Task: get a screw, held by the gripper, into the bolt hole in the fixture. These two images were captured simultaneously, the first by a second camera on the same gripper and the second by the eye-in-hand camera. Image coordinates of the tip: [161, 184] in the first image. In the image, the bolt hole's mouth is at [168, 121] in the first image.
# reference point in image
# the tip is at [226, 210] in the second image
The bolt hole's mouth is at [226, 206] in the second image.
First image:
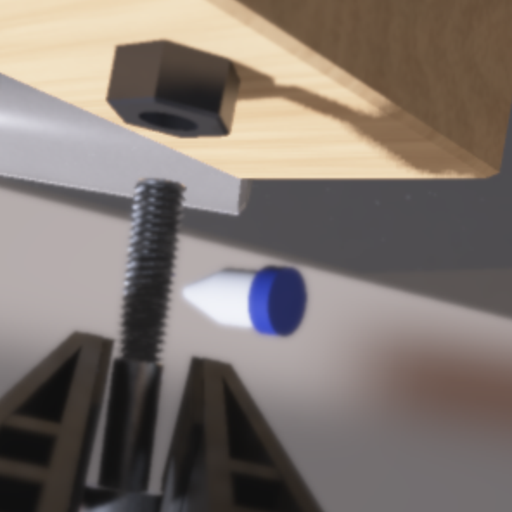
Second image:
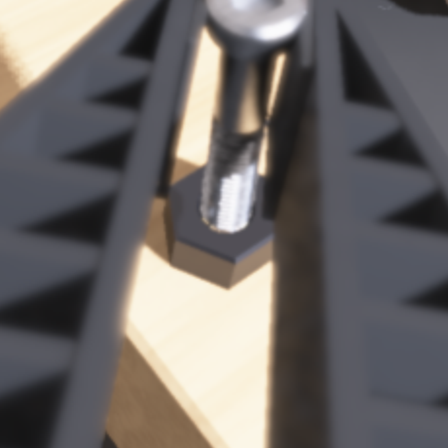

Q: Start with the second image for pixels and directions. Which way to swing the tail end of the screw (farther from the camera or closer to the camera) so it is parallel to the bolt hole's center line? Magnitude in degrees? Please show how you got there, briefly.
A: If it were straight, the screw would be seen about 32° from end-on
It's seen about 31° from end-on
Its tail end leans 32 - 31 = 1° closer to the camera, so its tip points farther from the camera
=> Farther, 1°

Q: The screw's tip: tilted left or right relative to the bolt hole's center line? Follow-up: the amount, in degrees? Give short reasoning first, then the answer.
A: Tip at [226, 210]
30 mm back along its center line: [255, 10]
If it were straight, that would be at [276, 8]
The difference has a component of 20.2 px left
At about 12.84 px/mm, that's 20.2 / 12.84 = 1.6 mm
Its tail end leans asin(1.6 / 30) = 3° that way, so its tip points right
=> Right, 3°

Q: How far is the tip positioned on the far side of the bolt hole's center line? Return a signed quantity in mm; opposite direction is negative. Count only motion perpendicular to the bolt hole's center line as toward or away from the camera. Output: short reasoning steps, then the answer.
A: The second image: tip at [226, 210], bolt hole at [226, 206]
The first image: tip at [161, 184], bolt hole at [168, 121]
Let g be the gap along the axis, d the offset away from the second image's camera, and s the offset to the right in the second image
s ≈ 0.1 mm
In the second image it looks -0.4 mm out along the axis: 0.54 g + 0.84 d = -0.4
In the first image it looks 5.7 mm out along the axis: 0.97 g + 0.25 d - 0.02 s = 5.7
Solving: g = 7.2 mm, d = -5.1 mm
=> -5.1
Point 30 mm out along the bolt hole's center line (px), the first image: [113, 421]
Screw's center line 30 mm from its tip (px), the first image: [120, 503]
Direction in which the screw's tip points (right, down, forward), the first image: [0.12, -0.99, 0.04]
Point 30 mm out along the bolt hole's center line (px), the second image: [272, 20]
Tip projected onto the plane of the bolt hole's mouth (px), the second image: [216, 248]
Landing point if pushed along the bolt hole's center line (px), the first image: [175, 109]

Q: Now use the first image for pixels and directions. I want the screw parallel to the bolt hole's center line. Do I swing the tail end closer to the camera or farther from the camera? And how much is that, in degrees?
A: Farther, 1°
